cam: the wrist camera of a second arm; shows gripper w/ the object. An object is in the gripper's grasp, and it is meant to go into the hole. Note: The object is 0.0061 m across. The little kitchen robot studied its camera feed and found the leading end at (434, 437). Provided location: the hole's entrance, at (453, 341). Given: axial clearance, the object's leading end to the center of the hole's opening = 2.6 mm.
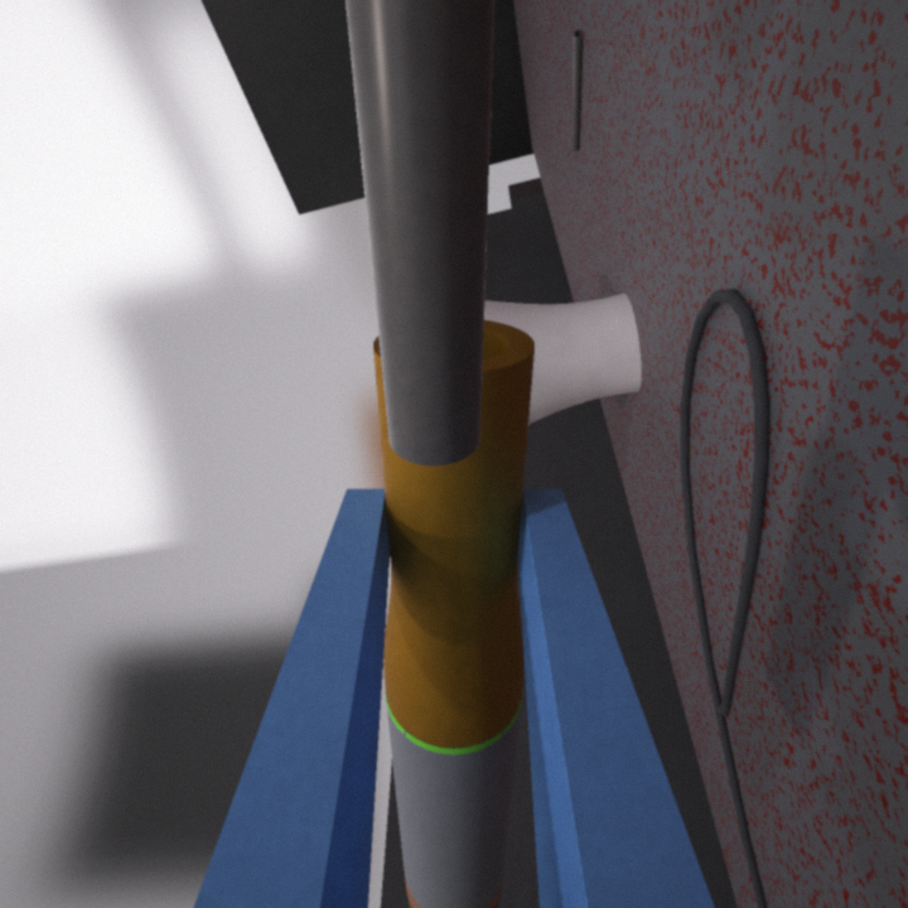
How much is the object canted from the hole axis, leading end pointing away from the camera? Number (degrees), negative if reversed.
+7
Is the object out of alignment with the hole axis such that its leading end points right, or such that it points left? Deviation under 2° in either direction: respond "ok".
ok
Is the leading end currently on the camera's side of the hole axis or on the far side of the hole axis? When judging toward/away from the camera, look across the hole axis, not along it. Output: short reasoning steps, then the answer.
Leading end at (434, 437), hole at (453, 341)
Gap along the axis ≈ 2.6 mm
Pushed straight in, it lands at (435, 469)
Its miss has a component of 120.6 px towards the camera
Scale that way ≈ 4.59 px/mm
Offset = 120.6 / 4.59 = 26.3 mm
So: camera's side
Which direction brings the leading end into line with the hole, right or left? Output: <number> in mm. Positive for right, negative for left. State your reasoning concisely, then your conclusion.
Leading end at (434, 437), hole at (453, 341)
Gap along the axis ≈ 2.6 mm
Pushed straight in, it lands at (435, 469)
Its miss has a component of 18.3 px left
Scale that way ≈ 10.97 px/mm
Offset = 18.3 / 10.97 = 1.7 mm
So: +1.7
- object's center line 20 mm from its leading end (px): (422, 73)
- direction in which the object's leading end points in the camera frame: [0.00, 0.78, 0.62]
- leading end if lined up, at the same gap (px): (453, 319)
